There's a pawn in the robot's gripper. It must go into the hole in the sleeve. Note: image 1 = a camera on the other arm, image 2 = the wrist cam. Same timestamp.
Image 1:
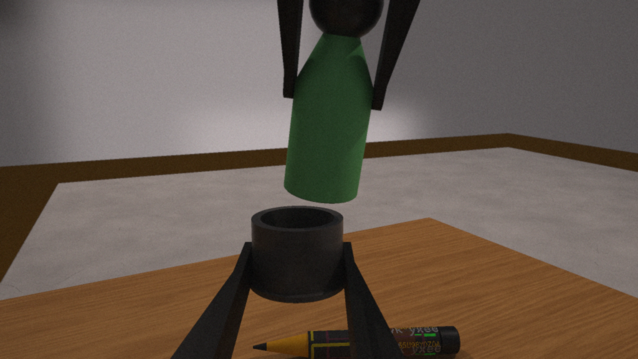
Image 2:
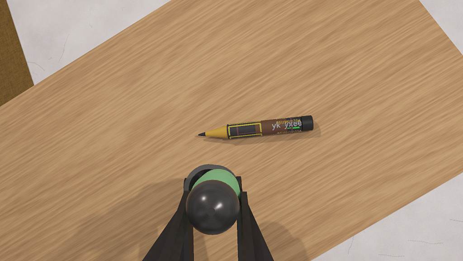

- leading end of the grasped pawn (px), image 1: [320, 189]
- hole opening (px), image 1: [297, 217]
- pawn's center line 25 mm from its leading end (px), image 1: [329, 124]
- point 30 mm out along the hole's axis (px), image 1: [296, 138]
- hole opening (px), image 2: [208, 189]
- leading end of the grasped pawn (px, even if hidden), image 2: [218, 190]
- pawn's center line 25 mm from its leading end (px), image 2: [216, 195]
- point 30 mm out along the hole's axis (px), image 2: [198, 188]
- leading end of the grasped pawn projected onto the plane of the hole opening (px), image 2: [220, 190]
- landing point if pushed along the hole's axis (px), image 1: [320, 217]
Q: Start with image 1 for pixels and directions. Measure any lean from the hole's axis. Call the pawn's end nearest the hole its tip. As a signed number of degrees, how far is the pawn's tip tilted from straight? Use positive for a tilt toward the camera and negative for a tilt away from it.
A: -7.4°
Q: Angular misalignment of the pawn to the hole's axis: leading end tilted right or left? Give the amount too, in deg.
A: 7.1 deg left
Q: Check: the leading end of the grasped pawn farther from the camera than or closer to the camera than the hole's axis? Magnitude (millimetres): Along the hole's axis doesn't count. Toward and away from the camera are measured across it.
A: 1.0 mm closer
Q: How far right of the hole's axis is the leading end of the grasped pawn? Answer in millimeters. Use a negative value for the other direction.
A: 8.7
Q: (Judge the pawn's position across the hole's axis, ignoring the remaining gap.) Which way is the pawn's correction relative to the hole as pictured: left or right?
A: Left
